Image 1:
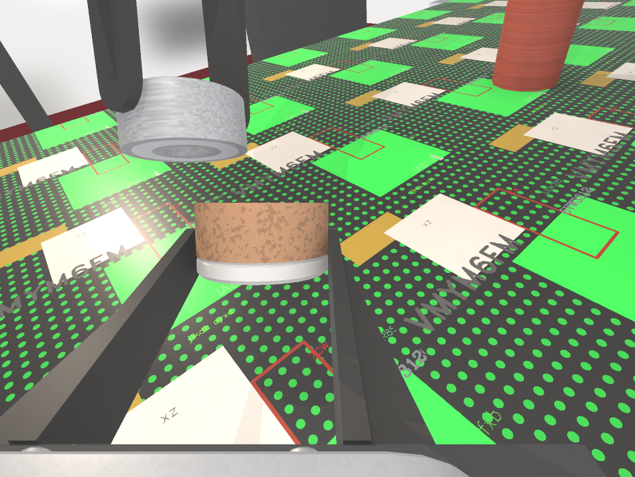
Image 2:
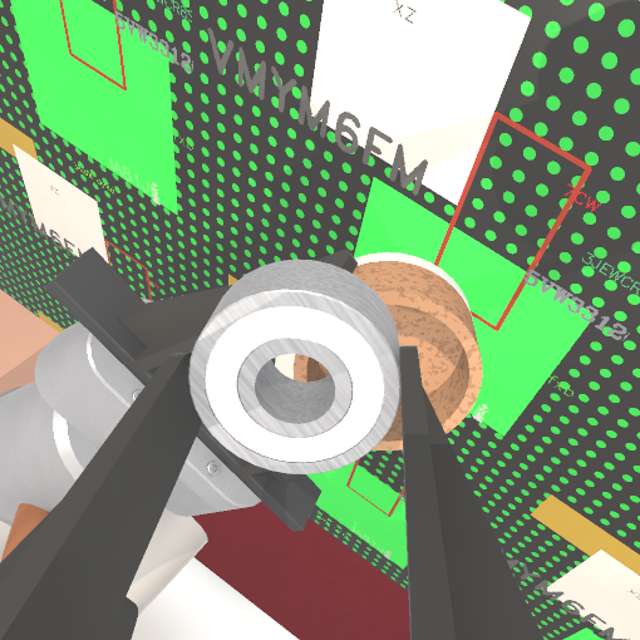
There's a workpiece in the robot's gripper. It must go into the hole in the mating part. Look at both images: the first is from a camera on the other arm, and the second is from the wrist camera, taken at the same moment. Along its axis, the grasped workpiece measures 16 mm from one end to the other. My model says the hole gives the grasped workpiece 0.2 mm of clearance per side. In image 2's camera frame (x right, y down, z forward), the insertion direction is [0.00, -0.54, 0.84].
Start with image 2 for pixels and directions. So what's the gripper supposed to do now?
Tilt the workpiece's tail end 5 degrees farther from the camera, pivoting on its leading end. Move the workpiece 18.7 mm right and 15.2 mm farther from the camera. Then slide it straight in.
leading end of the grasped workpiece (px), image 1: (187, 152)
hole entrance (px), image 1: (263, 202)
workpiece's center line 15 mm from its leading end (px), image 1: (183, 105)
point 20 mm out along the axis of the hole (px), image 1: (262, 143)
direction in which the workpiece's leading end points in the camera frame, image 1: [0.06, 1.00, 0.07]
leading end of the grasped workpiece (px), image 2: (304, 350)
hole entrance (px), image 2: (387, 377)
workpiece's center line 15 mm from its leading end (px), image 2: (295, 386)
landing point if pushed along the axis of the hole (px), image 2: (312, 313)
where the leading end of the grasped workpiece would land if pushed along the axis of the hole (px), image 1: (189, 202)

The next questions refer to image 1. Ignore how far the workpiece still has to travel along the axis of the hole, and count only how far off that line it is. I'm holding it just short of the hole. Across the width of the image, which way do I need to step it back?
To the right.

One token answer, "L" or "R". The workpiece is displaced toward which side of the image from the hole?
L

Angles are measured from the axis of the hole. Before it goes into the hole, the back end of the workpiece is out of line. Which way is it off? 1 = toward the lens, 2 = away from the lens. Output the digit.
2

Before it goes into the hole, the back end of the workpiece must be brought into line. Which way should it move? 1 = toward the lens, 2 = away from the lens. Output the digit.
1
